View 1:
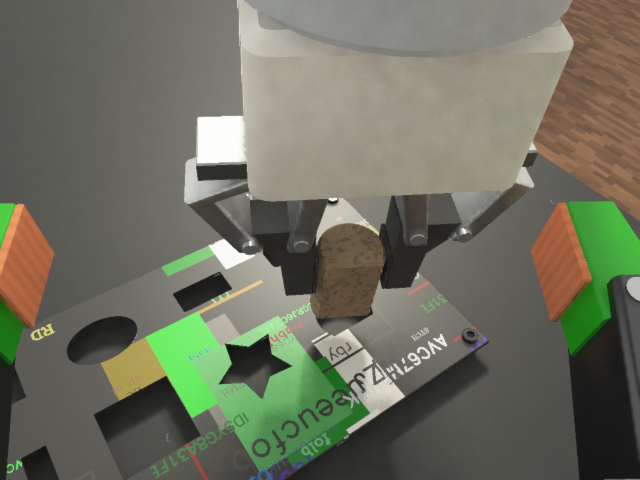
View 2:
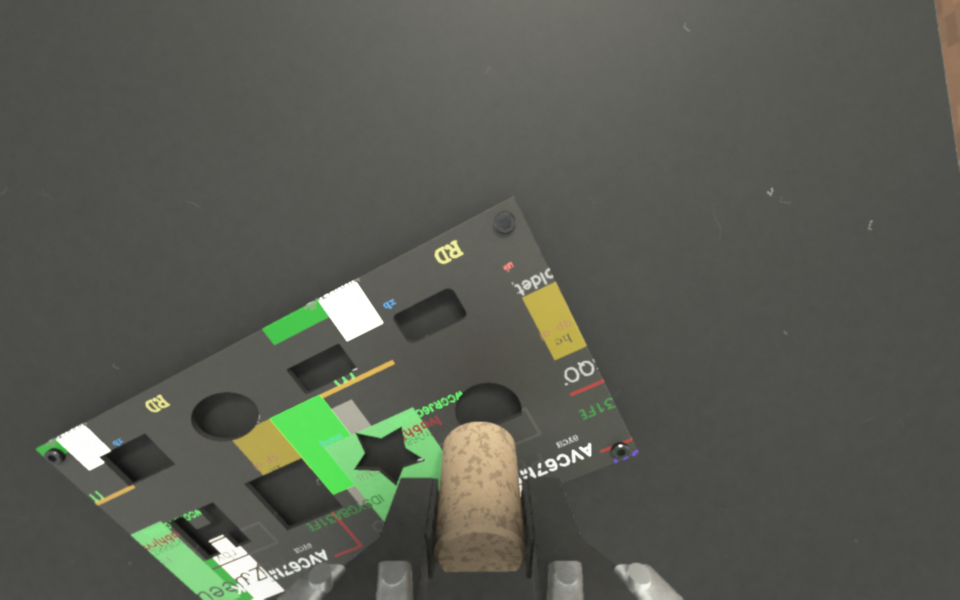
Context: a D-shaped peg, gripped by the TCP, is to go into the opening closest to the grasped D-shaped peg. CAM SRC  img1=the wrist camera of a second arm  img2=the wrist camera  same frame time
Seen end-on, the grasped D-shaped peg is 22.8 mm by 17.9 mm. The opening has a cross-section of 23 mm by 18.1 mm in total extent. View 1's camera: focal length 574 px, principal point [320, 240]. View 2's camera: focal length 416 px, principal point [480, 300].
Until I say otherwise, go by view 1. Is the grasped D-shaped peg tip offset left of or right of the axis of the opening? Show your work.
Tip at [340, 303], opening at [344, 313]
Gap along the axis ≈ 12.7 mm
Pushed straight in, it lands at [338, 322]
Its miss has a component of 4.9 px left
Scale that way ≈ 2.55 px/mm
Offset = 4.9 / 2.55 = 1.9 mm
So: left

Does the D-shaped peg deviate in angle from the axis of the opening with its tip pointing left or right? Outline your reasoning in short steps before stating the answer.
Tip at [340, 303]
30 mm back along its center line: [349, 258]
If it were straight, that would be at [346, 250]
The difference has a component of 4.4 px right
At about 3.01 px/mm, that's 4.4 / 3.01 = 1.5 mm
Its rear end leans asin(1.5 / 30) = 3° that way, so its tip points left
So: left

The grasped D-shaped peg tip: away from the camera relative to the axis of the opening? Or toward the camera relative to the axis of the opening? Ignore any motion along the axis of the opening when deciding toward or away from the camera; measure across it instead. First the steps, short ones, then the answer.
View 1: tip at [340, 303], opening at [344, 313]
View 2: tip at [479, 446], opening at [488, 411]
Let g be the gap along the axis, d the offset away from view 1's camera, and s the offset to the right in view 1
s ≈ -1.9 mm
In view 1 it looks 3.6 mm out along the axis: 0.58 g + 0.82 d + 0.01 s = 3.6
In view 2 it looks 10.6 mm out along the axis: 0.59 g - 0.78 d + 0.22 s = 10.6
Solving: g = 12.7 mm, d = -4.5 mm
So: toward

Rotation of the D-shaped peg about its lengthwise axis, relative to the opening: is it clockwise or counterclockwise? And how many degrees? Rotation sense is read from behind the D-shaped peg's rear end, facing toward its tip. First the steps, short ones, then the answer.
Across its tip, its midline runs from [313, 304] to [366, 301]
Matched to the opening, that would run from [318, 315] to [361, 290]
So it's rolled about 28° clockwise
So: clockwise, 28°

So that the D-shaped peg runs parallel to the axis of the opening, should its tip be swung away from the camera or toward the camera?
toward
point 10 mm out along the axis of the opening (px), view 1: [346, 298]
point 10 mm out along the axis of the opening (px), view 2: [488, 430]
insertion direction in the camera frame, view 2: [0.01, -0.36, 0.93]
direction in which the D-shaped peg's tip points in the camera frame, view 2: [-0.01, -0.46, 0.89]
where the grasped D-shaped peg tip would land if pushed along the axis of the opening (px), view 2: [479, 421]
